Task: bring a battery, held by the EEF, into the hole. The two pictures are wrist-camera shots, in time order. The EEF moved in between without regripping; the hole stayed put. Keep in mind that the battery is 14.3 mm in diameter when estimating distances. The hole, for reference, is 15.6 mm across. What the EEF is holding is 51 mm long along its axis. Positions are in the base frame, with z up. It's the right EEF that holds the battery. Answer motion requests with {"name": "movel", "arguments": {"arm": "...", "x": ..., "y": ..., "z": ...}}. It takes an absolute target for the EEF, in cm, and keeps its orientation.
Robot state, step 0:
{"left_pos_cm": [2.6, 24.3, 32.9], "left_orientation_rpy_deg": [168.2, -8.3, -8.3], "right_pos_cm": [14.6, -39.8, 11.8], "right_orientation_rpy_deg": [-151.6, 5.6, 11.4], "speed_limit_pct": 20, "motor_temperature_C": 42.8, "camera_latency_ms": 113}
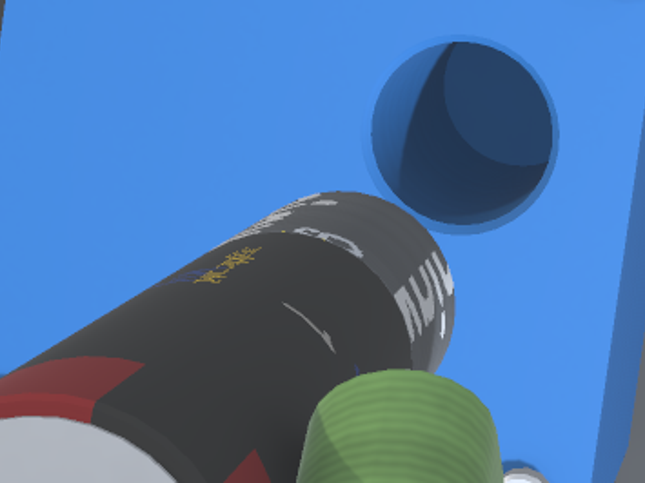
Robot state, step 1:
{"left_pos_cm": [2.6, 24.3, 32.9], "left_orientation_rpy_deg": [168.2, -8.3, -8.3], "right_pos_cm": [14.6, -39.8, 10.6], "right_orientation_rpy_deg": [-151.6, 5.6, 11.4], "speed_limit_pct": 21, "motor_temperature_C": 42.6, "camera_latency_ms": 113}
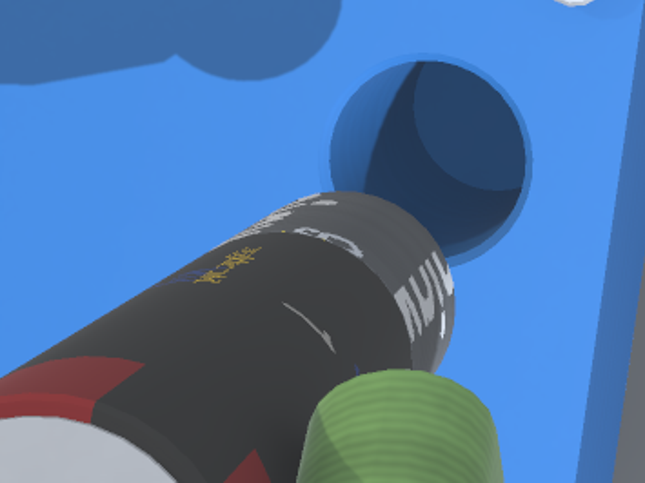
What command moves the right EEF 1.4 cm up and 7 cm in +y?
{"name": "movel", "arguments": {"arm": "right", "x": 14.6, "y": -32.8, "z": 12.0}}

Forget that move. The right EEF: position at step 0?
[14.6, -39.8, 11.8]

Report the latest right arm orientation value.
[-151.6, 5.6, 11.4]
